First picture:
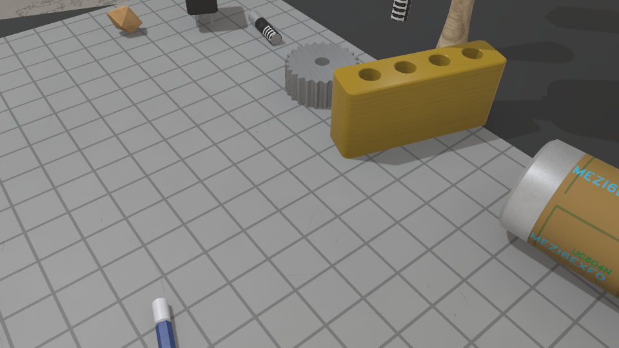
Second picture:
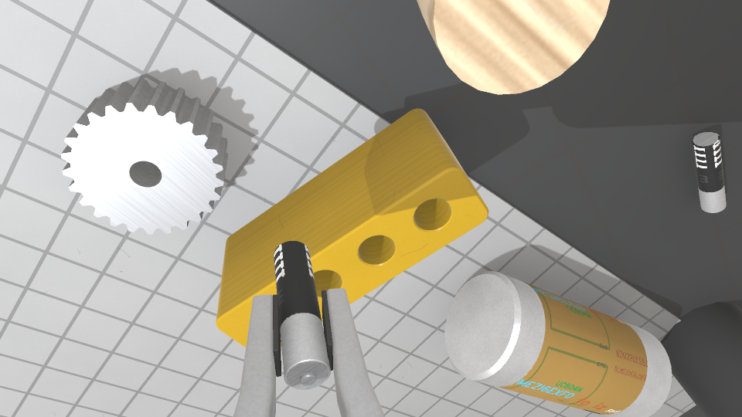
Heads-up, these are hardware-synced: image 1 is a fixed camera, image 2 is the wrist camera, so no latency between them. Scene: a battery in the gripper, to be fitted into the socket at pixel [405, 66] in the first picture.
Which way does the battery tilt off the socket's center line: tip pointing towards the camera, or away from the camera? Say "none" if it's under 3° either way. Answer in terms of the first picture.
none
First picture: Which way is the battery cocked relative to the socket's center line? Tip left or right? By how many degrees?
3.0° left
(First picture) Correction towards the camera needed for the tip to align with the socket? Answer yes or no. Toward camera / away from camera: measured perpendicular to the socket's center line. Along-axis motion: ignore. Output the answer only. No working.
Yes
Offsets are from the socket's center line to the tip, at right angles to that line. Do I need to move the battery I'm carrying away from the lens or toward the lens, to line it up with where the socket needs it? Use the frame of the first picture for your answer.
I need to move it toward the lens.
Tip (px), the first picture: (398, 17)
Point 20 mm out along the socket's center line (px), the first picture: (411, 35)
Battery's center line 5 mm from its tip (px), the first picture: (400, 10)
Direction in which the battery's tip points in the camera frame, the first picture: [-0.06, 0.69, 0.72]
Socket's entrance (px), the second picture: (324, 284)
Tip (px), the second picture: (291, 253)
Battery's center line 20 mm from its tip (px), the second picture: (297, 301)
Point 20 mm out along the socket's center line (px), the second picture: (329, 326)
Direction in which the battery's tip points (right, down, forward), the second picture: [-0.21, -0.55, 0.80]
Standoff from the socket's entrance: 15.4 mm
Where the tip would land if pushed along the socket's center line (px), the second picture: (290, 223)
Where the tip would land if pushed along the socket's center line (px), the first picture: (395, 40)
